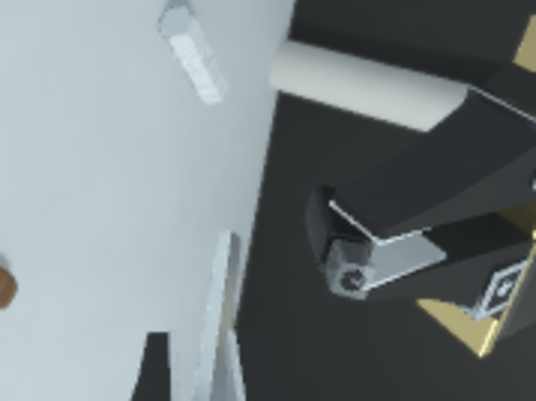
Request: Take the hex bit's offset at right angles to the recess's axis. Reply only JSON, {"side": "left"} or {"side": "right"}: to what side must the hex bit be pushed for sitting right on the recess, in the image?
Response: {"side": "right"}
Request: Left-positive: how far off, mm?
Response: 24.0 mm
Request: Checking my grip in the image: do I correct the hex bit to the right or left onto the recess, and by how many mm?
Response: Right, 24.0 mm
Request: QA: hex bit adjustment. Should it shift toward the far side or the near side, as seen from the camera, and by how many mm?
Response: Far side, 15.4 mm
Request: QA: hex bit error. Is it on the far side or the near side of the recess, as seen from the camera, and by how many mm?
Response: Near side, 15.4 mm
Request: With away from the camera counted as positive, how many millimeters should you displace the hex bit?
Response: 15.4 mm
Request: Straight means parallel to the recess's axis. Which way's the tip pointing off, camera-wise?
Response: Away from the camera.
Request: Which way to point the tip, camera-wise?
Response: Toward the camera.
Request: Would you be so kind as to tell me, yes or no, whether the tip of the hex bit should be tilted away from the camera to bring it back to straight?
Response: No
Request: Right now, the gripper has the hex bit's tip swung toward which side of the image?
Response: Right
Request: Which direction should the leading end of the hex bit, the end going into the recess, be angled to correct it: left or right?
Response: left
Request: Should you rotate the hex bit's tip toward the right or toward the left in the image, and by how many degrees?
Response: Toward the left, 7°
